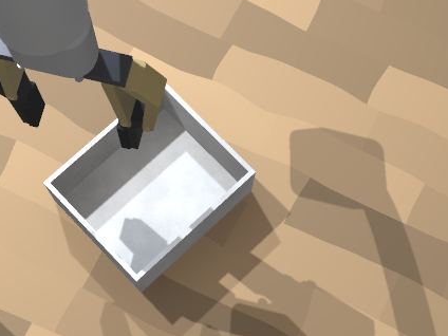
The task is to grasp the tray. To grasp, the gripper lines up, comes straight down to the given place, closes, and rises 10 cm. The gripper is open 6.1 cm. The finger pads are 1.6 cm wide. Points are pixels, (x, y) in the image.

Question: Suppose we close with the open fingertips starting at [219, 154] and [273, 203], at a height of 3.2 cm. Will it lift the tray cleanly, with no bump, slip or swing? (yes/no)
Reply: no
